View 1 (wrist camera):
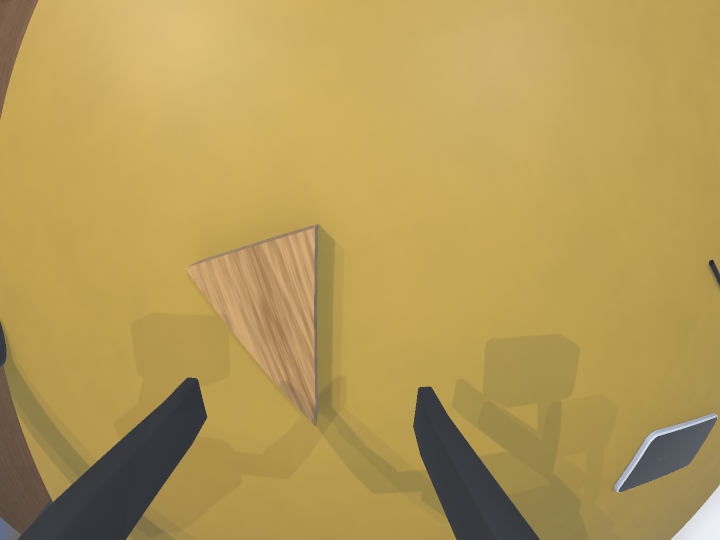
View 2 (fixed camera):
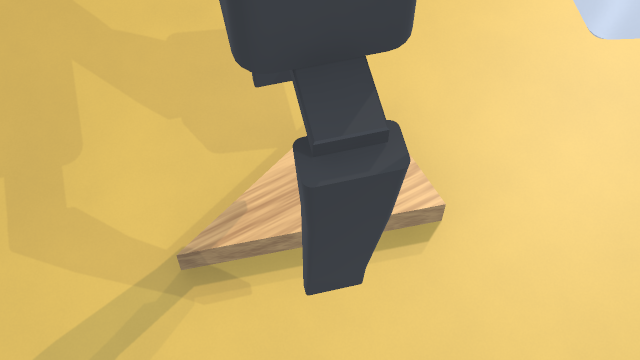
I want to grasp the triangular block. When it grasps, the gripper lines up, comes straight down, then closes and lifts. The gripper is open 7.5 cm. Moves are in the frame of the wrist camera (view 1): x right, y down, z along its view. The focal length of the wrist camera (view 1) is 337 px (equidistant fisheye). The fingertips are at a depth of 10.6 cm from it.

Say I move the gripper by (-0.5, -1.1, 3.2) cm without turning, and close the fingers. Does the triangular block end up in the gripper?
No
